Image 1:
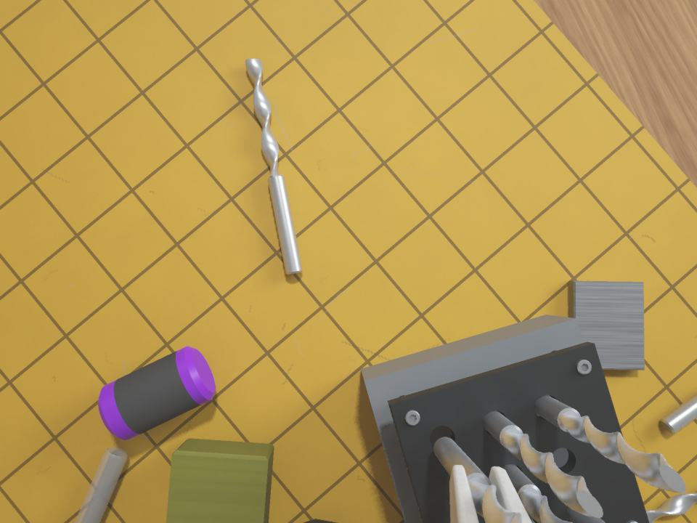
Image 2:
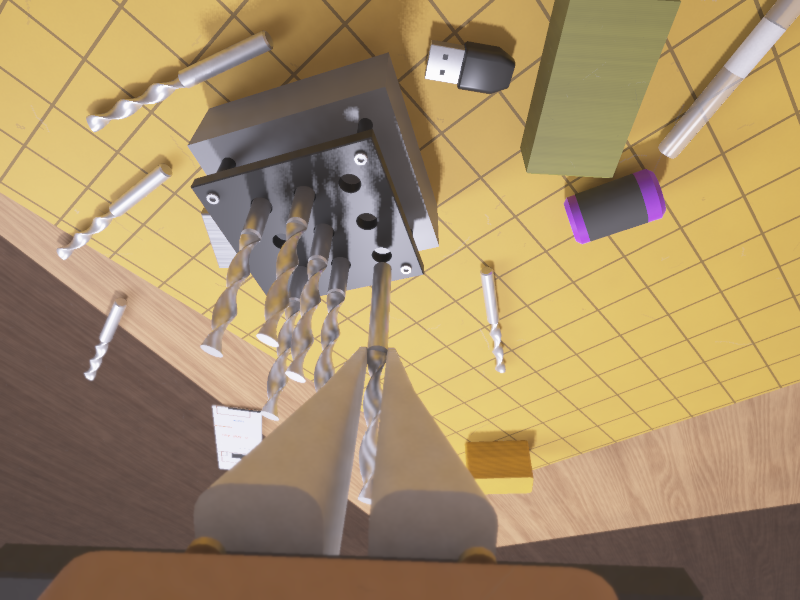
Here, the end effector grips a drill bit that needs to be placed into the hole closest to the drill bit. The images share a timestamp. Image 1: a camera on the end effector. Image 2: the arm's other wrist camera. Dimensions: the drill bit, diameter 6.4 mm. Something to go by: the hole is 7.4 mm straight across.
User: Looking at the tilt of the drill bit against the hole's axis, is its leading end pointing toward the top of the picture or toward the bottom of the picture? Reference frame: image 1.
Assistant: Down

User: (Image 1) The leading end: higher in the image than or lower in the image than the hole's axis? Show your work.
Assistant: Leading end at (444, 448), hole at (442, 438)
Gap along the axis ≈ 7.2 mm
Pushed straight in, it lands at (440, 441)
Its miss has a component of 2.6 px toward the bottom of the picture
Scale that way ≈ 3.49 px/mm
Offset = 2.6 / 3.49 = 0.7 mm
Answer: Lower
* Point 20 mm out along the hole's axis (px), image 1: (457, 459)
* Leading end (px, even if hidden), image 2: (382, 267)
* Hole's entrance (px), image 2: (381, 255)
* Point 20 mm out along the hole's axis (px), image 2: (378, 294)
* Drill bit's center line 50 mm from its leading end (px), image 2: (375, 389)
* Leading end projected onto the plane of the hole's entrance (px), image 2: (383, 253)

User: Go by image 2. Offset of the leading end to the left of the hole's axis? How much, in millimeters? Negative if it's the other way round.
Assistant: -0.7

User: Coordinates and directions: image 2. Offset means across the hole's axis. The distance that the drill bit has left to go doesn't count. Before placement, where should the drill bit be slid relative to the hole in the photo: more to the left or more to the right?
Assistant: It should be slid more to the left.
